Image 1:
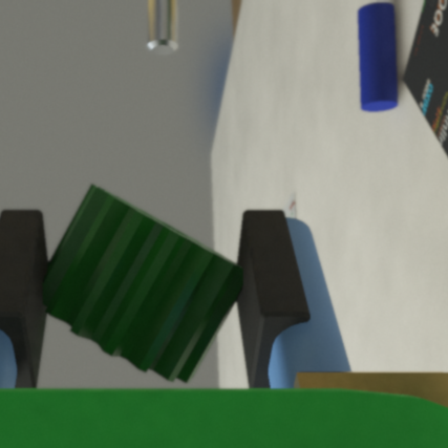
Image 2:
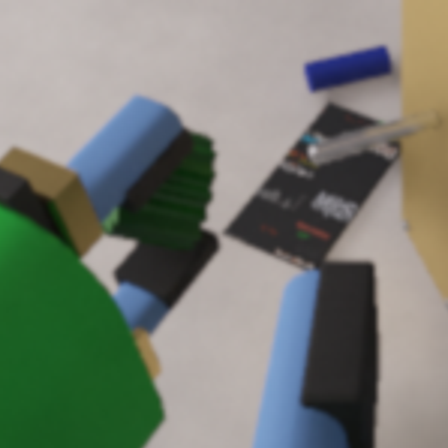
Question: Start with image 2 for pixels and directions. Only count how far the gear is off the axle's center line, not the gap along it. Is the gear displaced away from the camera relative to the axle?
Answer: Yes
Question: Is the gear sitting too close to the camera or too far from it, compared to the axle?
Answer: Too far
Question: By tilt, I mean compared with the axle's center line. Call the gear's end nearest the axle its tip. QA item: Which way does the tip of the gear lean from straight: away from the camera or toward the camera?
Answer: The tip leans 14° away from the camera.
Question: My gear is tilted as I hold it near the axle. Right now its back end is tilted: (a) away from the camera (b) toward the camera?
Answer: b
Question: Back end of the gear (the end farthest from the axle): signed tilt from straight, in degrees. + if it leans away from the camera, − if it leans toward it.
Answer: -14°
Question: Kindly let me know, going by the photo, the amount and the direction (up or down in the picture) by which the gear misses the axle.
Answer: Down, 1 mm
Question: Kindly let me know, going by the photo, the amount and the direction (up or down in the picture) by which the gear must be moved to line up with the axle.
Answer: Up, 1 mm
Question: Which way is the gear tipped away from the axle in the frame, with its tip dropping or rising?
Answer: dropping
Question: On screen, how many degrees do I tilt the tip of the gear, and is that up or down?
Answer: 29°, up
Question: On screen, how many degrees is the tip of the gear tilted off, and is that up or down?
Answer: 29°, down
